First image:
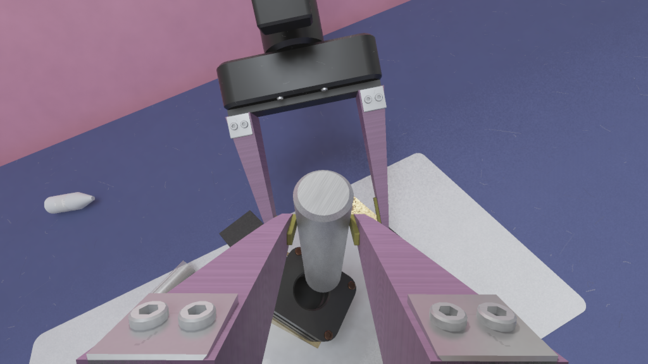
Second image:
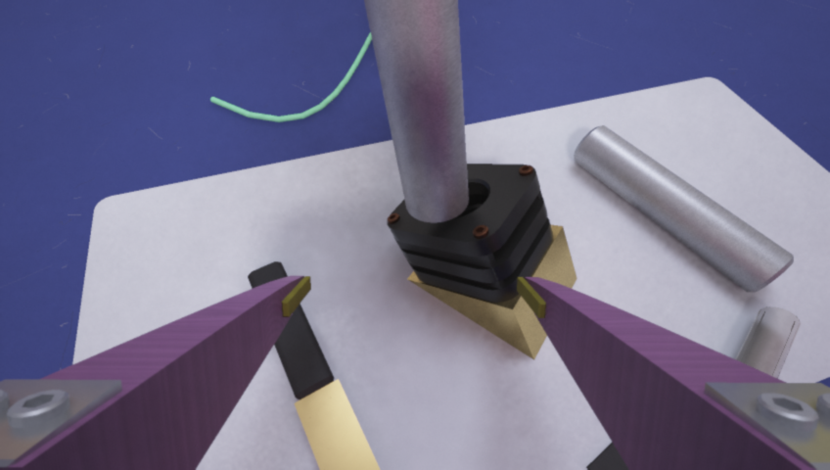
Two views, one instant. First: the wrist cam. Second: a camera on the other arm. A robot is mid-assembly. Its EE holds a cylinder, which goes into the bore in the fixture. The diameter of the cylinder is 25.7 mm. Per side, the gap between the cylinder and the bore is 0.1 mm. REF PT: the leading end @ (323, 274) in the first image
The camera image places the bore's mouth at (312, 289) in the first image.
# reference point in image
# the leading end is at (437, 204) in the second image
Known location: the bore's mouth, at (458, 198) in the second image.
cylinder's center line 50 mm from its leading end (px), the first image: (323, 249)
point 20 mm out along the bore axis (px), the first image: (319, 285)
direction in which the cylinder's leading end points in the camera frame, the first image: [0.00, 0.55, 0.83]
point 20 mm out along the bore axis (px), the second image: (442, 159)
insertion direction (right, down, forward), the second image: [0.39, 0.73, 0.56]
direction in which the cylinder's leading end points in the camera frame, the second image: [0.14, 0.69, 0.71]
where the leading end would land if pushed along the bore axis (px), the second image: (442, 215)
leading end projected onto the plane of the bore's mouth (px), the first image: (320, 276)
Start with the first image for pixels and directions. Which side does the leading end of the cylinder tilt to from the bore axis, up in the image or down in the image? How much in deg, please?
down, 6 deg
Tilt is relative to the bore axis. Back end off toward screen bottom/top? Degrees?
Toward screen top, 6°
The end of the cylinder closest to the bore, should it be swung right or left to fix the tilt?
It should be swung left.
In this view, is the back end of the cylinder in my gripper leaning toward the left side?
Yes
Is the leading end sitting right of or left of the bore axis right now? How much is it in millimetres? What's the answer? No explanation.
right, 6.3 mm
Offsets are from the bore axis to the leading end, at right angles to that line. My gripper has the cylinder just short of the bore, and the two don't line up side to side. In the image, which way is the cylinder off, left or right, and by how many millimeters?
Right, 6.3 mm
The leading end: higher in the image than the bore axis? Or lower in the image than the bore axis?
higher
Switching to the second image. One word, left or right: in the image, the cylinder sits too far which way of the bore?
left
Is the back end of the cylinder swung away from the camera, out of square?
No
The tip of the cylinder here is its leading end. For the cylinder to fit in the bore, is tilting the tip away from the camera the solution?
No
